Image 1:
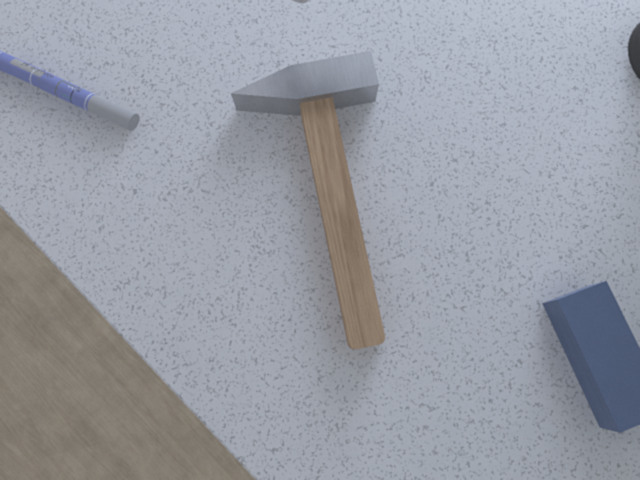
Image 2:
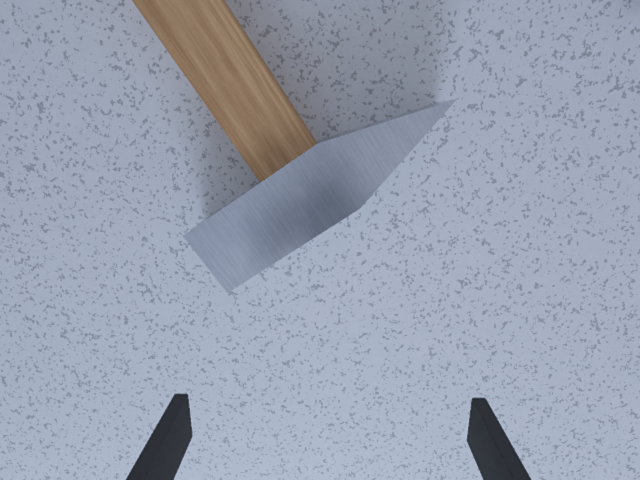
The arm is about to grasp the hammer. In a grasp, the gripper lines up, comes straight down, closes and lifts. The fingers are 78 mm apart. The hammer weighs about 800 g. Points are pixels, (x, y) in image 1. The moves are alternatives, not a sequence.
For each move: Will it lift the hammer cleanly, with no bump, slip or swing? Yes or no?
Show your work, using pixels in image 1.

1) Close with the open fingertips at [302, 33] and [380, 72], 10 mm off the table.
Way in: clear.
The fingers overlap it by 21 mm from their tips.
They meet a corner or a slope.
That's too steep for friction to hold.
Answer: No

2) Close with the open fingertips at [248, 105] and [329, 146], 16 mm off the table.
Way in: a finger hits the hammer at [249, 89].
Answer: No
